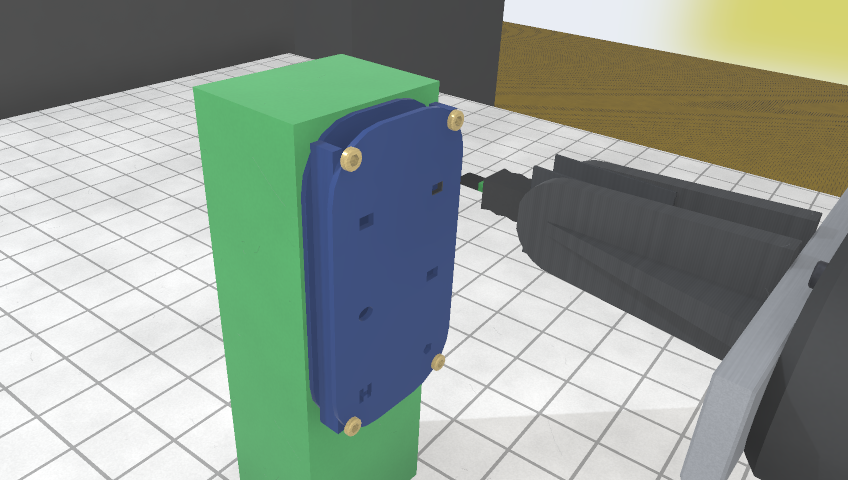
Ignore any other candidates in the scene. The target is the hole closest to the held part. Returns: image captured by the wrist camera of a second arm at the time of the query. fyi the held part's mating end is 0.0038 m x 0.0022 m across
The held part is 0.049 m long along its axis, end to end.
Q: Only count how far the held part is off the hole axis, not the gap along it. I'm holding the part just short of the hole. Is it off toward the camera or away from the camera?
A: It's off toward the camera.
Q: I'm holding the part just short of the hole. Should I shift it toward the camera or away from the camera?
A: I should shift it away from the camera.
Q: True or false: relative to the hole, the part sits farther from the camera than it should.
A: False
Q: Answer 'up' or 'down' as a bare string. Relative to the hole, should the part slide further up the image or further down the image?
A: down
